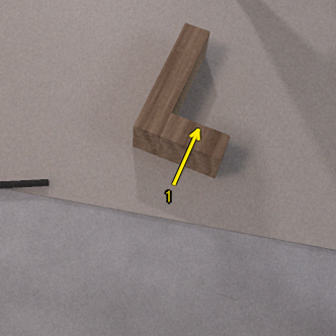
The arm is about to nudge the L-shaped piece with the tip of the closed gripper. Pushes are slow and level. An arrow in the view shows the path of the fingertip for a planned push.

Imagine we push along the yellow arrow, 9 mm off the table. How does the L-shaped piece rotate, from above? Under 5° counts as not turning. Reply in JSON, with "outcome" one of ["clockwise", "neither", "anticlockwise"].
{"outcome": "anticlockwise"}

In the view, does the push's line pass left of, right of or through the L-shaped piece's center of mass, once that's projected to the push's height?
Right of it

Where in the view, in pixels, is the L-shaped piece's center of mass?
[178, 105]
